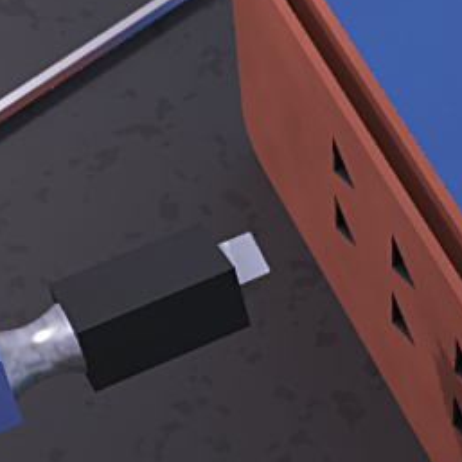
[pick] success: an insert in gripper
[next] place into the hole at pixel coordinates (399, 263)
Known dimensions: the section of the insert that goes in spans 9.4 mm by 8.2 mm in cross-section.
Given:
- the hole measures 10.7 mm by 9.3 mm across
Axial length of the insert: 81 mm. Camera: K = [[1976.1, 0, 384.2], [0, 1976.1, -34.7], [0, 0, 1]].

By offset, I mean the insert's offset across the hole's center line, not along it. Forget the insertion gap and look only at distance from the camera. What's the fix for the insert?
Move it away from the camera.
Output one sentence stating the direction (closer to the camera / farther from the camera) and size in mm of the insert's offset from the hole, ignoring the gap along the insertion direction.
The insert is 11 mm closer to the camera.
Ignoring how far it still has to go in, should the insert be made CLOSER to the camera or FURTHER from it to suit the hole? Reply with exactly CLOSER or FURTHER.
FURTHER
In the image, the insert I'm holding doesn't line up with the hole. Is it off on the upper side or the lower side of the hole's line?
upper
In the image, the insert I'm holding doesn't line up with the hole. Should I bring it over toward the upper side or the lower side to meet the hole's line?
lower
